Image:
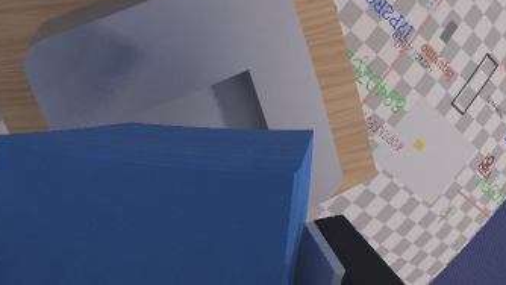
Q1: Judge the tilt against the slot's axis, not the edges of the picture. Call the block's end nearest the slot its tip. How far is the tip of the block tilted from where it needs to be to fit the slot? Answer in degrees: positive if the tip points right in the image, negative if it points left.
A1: +15°

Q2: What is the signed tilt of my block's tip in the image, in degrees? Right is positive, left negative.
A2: 15°

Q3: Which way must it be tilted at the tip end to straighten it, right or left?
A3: left

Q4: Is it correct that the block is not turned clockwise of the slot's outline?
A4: No

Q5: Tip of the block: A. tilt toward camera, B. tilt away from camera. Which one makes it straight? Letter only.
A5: A

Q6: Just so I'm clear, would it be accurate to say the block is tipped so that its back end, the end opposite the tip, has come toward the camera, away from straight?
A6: Yes
